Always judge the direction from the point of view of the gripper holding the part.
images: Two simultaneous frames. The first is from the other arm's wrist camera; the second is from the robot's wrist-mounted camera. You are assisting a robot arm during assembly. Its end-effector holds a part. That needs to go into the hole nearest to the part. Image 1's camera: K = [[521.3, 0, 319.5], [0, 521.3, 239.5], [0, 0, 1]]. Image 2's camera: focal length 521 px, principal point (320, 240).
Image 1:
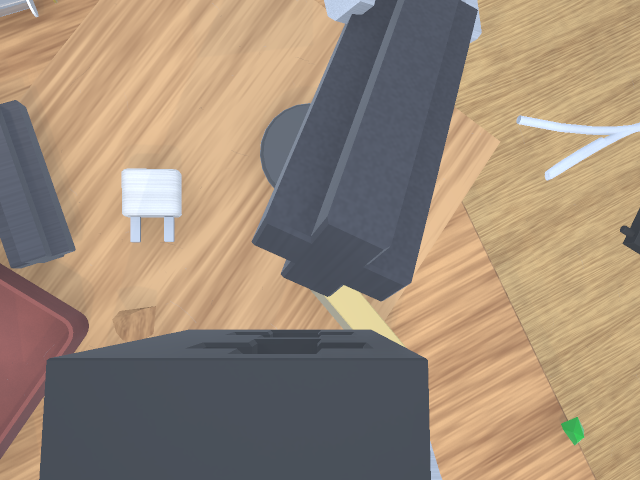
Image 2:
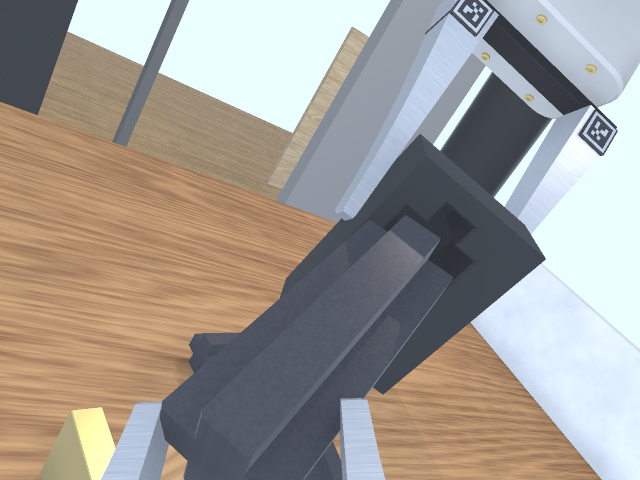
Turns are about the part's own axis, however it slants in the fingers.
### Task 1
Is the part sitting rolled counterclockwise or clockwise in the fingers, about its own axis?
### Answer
Clockwise

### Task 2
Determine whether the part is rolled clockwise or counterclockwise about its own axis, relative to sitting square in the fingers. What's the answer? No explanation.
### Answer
Clockwise

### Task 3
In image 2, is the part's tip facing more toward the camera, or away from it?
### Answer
Away
